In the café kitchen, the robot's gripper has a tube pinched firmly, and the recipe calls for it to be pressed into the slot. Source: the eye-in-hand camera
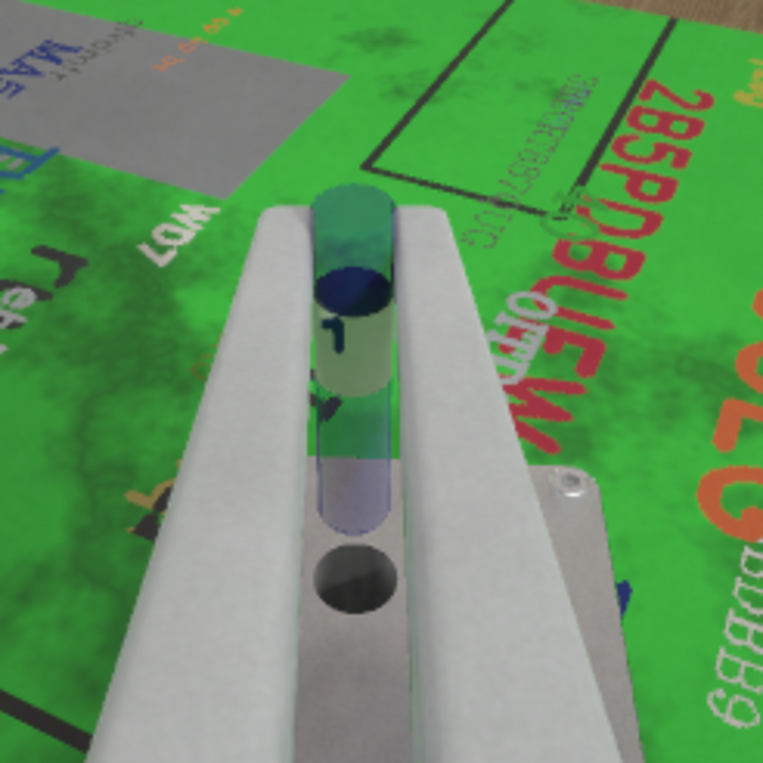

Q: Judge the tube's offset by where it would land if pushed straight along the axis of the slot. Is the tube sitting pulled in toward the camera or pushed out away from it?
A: Pulled in toward the camera, 6 mm.
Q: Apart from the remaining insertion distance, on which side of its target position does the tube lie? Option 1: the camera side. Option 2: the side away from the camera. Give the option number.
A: 1
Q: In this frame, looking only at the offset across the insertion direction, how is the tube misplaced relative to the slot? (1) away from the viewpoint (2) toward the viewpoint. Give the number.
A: 2
